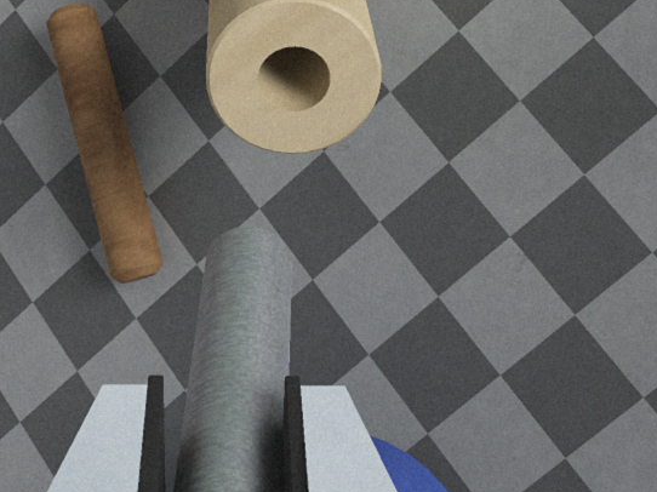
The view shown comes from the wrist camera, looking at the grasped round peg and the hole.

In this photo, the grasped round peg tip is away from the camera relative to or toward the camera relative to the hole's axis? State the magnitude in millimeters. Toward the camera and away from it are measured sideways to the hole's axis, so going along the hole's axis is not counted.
toward, 0.4 mm

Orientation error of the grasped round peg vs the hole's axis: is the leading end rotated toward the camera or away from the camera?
away

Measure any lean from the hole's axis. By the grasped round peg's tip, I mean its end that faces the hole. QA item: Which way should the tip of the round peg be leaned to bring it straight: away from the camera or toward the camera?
The tip should be leaned 2° toward the camera.

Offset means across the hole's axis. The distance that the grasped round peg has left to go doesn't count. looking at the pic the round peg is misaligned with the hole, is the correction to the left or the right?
to the right

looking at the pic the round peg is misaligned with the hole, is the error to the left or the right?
to the left

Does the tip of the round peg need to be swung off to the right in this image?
No.
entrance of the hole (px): x=293, y=79
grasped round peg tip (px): x=248, y=263
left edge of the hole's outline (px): x=257, y=81
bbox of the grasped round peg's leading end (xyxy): [205, 226, 291, 299]
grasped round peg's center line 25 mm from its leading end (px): x=230, y=478
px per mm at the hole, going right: 9.2
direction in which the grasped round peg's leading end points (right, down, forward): [0.04, -0.40, 0.92]
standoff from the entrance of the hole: 34.2 mm
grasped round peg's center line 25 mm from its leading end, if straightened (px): x=252, y=486
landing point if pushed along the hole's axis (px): x=245, y=78
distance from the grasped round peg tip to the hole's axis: 5.3 mm
